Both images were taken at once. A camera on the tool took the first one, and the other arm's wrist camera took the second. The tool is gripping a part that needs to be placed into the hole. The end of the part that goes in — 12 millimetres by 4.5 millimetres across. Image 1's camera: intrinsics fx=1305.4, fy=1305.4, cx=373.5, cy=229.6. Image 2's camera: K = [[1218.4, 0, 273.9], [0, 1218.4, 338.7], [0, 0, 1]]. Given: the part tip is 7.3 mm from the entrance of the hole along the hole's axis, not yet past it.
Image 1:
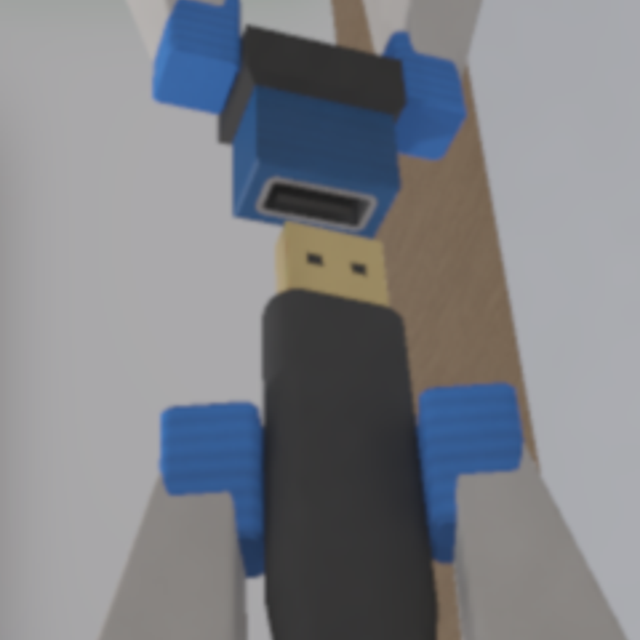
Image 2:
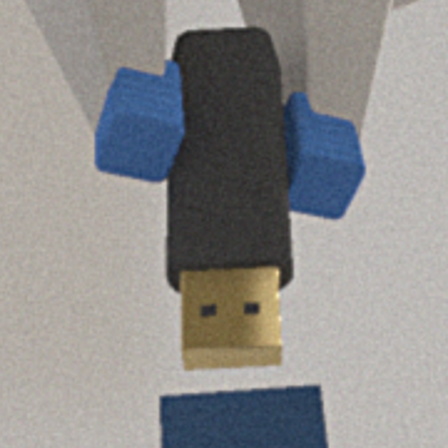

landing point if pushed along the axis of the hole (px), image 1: [325, 198]

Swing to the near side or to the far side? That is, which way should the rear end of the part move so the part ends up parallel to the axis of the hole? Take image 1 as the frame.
far side
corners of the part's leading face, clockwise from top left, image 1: [285, 219], [382, 240], [369, 266], [273, 246]
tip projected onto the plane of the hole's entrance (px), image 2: [235, 408]
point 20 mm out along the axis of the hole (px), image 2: [233, 287]
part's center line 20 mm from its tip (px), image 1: [337, 372]
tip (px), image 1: [328, 243]
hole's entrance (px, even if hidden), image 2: [242, 415]

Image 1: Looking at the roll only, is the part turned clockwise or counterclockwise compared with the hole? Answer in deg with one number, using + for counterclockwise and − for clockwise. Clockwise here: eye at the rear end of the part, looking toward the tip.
-1

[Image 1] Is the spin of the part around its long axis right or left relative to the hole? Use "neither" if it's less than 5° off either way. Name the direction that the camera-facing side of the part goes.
neither

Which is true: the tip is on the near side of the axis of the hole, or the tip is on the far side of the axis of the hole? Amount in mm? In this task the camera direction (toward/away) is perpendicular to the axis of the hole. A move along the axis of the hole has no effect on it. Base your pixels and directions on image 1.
near side, 1.1 mm

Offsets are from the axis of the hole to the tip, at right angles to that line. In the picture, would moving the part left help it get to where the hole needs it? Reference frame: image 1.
Yes

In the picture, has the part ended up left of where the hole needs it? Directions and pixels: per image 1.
No
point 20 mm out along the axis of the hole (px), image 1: [324, 335]
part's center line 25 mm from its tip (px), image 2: [227, 199]
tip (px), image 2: [232, 359]

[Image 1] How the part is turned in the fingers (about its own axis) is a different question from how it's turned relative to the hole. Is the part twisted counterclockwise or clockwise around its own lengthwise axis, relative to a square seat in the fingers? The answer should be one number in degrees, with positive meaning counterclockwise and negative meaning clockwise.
-22
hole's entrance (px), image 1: [316, 204]
